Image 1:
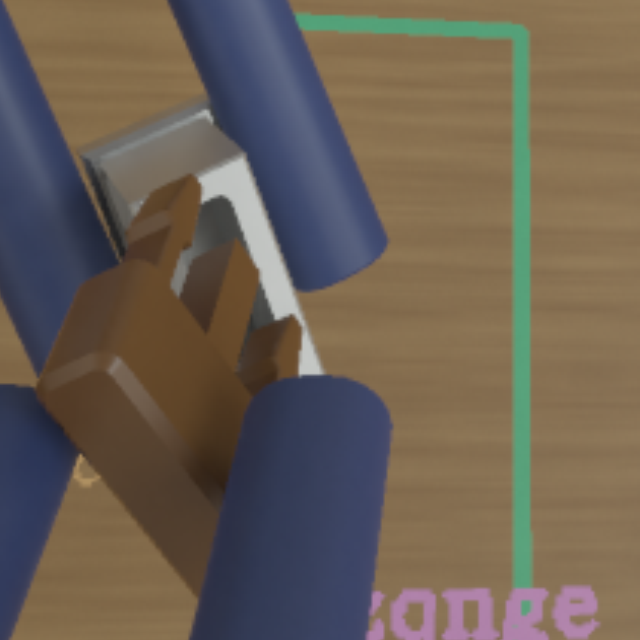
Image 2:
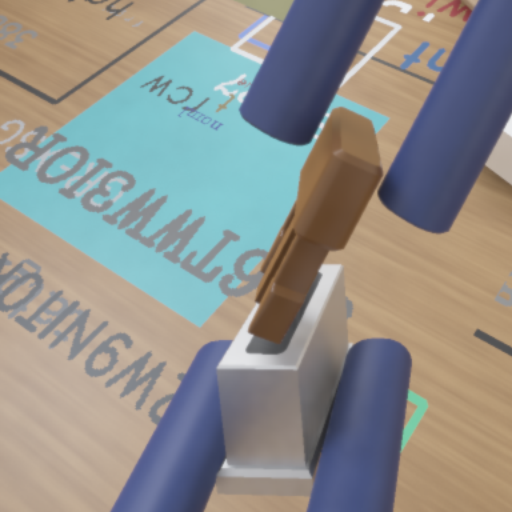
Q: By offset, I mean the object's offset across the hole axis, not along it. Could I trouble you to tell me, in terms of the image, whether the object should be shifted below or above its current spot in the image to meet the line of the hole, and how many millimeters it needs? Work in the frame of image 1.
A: Below, 7.6 mm
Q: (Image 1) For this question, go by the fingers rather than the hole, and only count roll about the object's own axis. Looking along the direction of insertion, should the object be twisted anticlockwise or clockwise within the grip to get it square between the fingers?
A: clockwise
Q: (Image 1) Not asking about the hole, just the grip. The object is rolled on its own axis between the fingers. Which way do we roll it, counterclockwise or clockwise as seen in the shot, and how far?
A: Clockwise, 27°
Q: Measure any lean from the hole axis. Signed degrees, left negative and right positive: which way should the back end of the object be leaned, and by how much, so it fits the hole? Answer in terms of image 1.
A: +23°
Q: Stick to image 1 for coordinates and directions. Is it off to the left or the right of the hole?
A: left
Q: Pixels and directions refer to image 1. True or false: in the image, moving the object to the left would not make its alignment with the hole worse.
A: False
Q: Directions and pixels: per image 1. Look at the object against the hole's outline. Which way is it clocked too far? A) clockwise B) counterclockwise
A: B
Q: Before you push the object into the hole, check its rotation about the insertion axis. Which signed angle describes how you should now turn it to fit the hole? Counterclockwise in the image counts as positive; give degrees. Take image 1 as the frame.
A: -13°
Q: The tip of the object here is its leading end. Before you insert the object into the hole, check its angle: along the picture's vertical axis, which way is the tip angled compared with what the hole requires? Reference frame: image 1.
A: Up
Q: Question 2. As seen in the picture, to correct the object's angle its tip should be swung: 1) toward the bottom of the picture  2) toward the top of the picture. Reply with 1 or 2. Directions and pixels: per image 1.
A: 1
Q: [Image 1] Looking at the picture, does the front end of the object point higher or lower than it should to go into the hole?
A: higher
